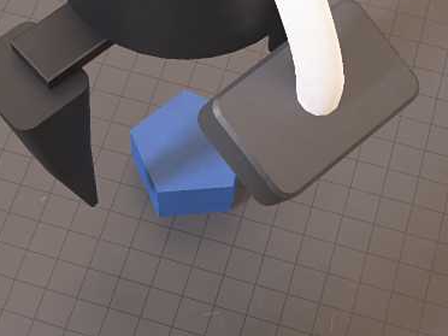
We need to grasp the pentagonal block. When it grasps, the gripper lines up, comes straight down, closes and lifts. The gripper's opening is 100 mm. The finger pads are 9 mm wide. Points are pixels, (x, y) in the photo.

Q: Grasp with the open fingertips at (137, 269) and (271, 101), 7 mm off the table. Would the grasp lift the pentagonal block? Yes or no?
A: Yes
